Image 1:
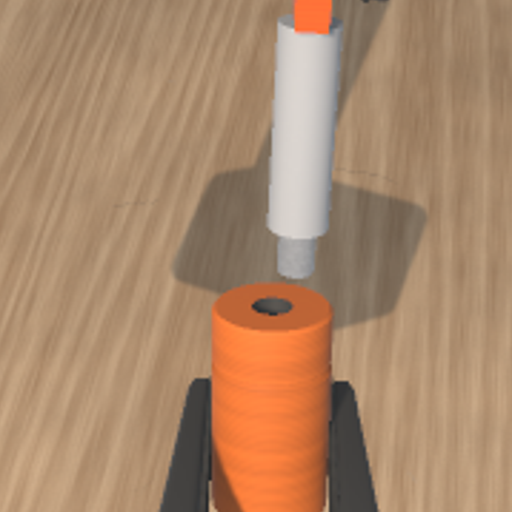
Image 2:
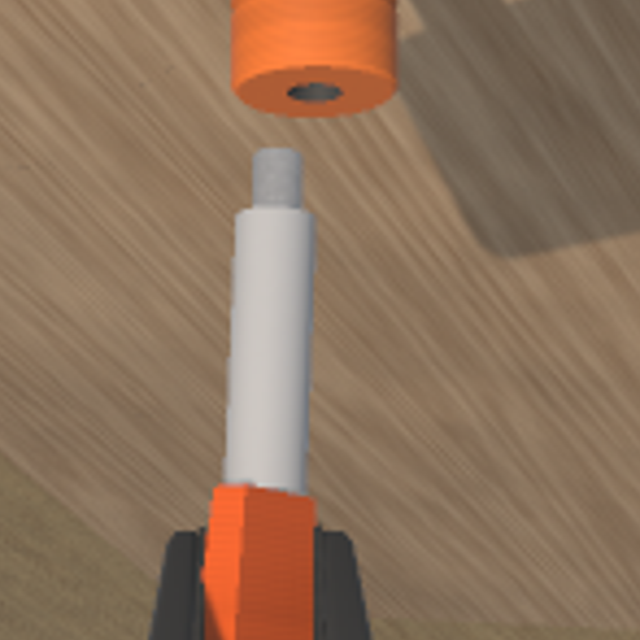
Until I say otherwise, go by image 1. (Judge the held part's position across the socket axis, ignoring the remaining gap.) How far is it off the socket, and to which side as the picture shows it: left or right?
2.2 mm to the right
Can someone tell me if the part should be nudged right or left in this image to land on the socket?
It should be nudged left.
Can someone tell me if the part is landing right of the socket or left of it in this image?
It's landing right of it.
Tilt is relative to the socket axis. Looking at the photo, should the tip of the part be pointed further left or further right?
It should be pointed further right.
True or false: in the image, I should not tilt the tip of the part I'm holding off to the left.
True
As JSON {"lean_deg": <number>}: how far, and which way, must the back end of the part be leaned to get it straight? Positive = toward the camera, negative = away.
{"lean_deg": -2}
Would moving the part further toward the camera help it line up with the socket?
No
